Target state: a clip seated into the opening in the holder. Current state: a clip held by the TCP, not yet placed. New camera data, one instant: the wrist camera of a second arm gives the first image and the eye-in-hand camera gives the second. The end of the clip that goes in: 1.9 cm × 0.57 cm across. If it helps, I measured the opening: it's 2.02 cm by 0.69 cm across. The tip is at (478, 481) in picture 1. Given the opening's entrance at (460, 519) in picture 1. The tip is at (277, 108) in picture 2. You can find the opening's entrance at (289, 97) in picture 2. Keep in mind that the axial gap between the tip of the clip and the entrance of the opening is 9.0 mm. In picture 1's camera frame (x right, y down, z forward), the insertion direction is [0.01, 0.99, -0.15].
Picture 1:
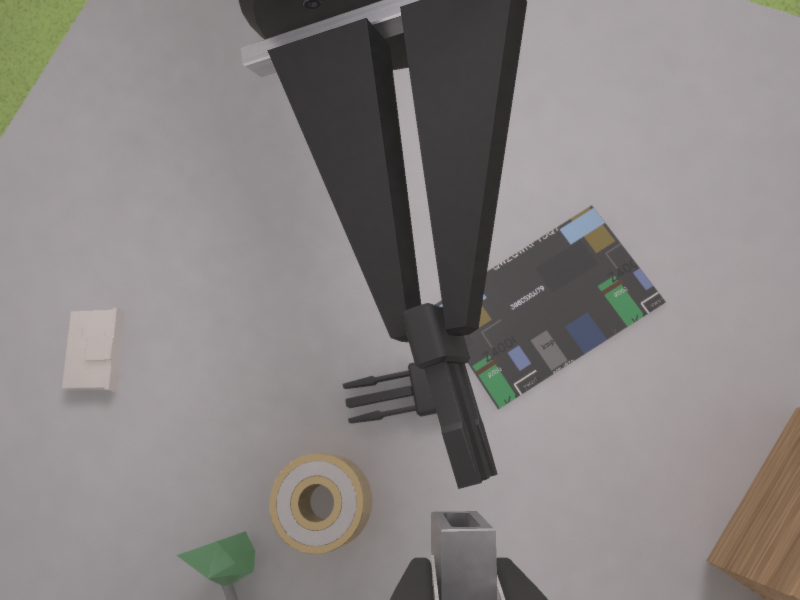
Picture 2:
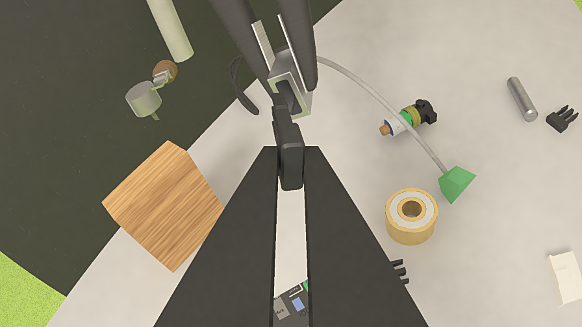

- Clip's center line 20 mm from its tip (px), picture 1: (455, 401)
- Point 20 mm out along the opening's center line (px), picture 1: (459, 435)
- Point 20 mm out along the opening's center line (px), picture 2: (283, 120)
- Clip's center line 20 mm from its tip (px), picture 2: (283, 132)
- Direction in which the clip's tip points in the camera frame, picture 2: [-0.16, -0.64, 0.75]
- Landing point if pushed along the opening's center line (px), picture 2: (280, 99)
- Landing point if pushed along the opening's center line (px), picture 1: (479, 519)
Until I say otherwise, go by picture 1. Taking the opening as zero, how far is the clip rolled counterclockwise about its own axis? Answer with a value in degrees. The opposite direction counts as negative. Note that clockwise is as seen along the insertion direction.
-24.4
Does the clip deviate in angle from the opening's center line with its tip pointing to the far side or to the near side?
Near side
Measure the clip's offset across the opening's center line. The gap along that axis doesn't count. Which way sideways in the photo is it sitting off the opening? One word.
right
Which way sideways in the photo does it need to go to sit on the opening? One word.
left
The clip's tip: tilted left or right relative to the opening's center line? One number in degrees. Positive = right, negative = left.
15.3
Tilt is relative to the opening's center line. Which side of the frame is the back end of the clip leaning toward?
Left
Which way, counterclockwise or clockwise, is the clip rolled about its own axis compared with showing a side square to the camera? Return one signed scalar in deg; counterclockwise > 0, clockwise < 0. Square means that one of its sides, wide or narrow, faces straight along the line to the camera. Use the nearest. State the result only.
-17.0
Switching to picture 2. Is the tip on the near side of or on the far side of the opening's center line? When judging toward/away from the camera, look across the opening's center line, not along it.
Far side
